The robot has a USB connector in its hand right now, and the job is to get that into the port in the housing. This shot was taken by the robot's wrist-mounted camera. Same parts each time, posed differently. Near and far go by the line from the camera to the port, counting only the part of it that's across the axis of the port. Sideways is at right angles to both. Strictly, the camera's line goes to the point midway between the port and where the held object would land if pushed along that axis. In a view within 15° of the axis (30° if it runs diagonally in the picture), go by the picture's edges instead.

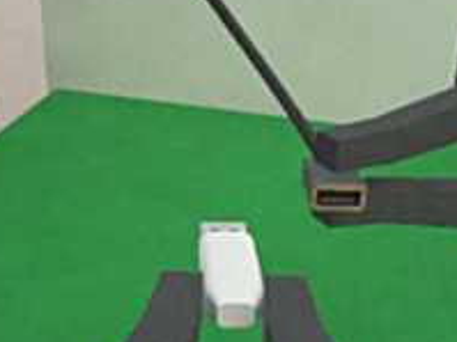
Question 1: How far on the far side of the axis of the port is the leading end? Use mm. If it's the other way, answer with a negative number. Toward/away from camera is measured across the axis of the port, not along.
2.2

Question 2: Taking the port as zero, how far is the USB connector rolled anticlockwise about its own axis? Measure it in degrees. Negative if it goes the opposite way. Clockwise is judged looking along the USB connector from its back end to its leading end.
0
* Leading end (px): (222, 229)
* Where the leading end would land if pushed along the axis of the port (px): (222, 228)

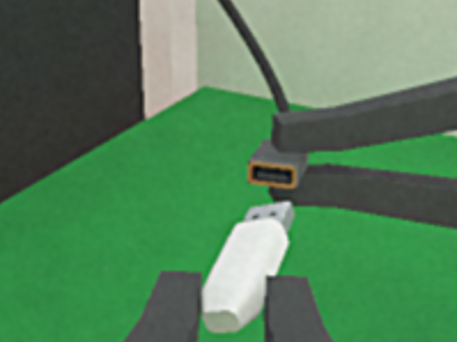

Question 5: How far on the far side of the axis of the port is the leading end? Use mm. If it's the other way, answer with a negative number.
0.5

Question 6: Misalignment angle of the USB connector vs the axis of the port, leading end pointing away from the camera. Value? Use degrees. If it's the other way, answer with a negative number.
-12

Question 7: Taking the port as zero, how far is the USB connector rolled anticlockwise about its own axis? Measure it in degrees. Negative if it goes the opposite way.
21
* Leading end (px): (272, 211)
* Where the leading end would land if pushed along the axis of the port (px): (286, 184)

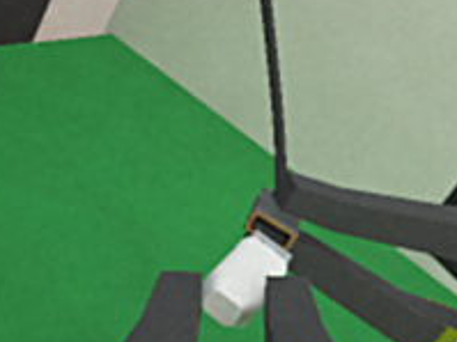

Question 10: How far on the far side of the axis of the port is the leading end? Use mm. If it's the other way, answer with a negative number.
-0.9

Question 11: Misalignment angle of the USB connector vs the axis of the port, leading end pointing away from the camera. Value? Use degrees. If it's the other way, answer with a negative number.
3

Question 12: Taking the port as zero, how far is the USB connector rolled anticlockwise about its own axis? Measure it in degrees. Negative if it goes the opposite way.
-2
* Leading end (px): (270, 248)
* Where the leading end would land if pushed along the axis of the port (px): (275, 229)

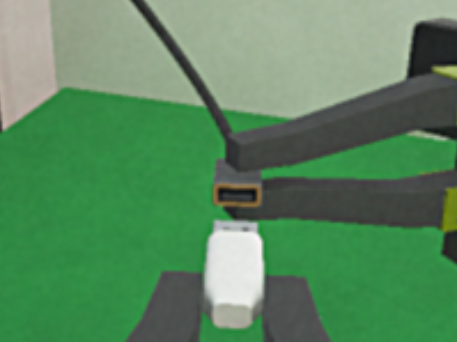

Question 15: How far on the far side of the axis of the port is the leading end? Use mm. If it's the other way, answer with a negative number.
0.0

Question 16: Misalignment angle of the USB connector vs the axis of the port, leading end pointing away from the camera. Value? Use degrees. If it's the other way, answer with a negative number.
0

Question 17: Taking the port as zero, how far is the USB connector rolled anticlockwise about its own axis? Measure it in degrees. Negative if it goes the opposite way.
0
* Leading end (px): (235, 228)
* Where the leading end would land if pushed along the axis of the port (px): (237, 195)

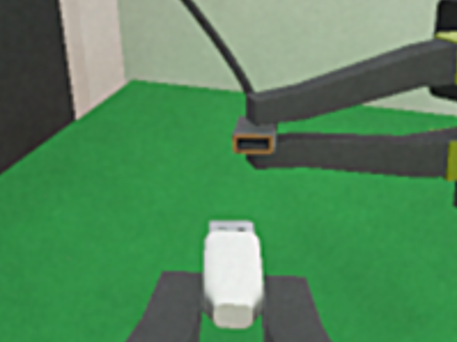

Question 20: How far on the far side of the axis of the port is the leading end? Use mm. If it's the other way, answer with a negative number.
1.7

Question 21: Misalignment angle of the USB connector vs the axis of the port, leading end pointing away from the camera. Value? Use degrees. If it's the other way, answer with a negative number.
2

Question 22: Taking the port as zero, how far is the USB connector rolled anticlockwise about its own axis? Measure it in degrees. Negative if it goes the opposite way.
-3
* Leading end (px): (231, 228)
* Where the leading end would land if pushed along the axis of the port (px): (252, 148)

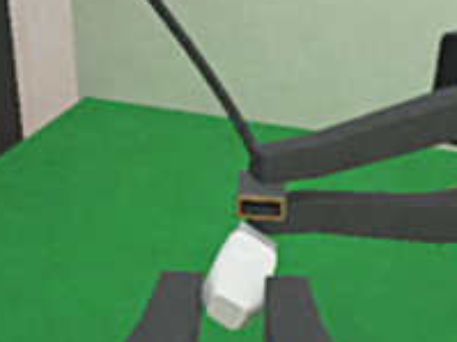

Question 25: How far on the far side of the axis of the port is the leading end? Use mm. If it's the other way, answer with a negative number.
1.8

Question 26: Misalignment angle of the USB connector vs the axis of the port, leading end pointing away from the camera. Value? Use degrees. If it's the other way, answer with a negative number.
4

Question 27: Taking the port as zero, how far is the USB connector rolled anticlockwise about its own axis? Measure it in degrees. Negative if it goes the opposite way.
-29
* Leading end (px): (255, 238)
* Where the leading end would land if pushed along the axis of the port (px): (256, 213)

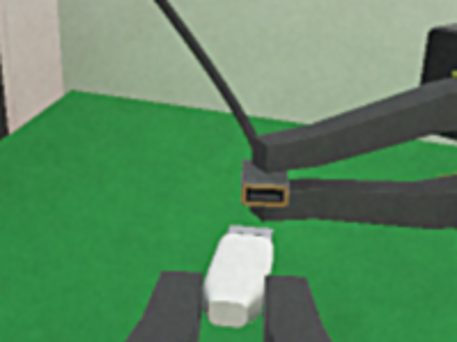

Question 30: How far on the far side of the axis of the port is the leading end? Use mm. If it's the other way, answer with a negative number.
-0.5

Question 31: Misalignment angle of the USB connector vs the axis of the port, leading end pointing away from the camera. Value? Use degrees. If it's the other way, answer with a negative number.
3

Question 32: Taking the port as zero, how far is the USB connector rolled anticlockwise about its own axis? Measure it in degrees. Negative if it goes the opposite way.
0
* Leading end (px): (251, 234)
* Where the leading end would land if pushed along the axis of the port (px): (250, 194)

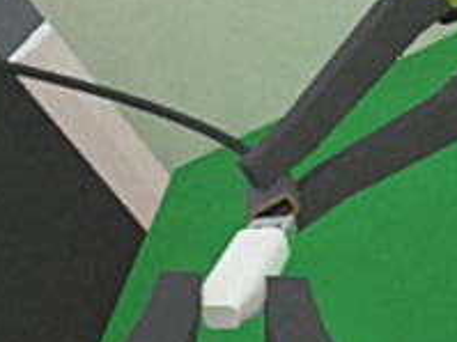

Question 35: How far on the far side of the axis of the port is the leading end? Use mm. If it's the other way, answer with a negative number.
-2.5

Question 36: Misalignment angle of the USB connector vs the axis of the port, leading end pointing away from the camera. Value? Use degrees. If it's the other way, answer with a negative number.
-2

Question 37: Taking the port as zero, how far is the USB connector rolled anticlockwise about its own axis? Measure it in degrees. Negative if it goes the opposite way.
-20
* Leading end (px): (275, 224)
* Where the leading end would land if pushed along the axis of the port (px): (273, 205)
